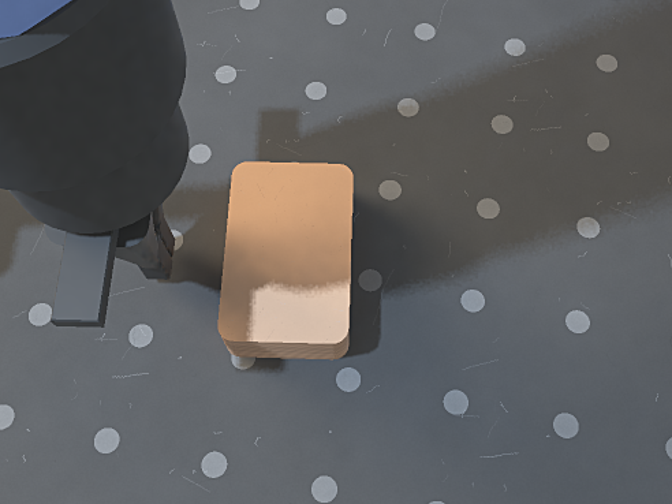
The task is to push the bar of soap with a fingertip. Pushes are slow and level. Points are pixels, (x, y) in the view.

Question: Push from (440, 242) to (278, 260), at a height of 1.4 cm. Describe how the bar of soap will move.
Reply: It slides along with almost no turn.

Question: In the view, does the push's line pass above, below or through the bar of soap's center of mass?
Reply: Through it

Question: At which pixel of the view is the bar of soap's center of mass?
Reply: (289, 259)

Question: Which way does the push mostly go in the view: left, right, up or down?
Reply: left
